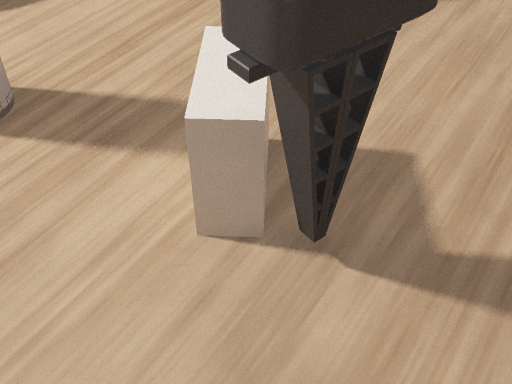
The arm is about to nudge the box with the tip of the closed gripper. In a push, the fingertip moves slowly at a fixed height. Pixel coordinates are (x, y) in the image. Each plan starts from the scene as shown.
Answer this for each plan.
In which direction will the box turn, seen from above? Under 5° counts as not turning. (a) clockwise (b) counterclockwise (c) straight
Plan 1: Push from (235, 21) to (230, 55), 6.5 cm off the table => c
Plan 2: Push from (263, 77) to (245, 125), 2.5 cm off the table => c
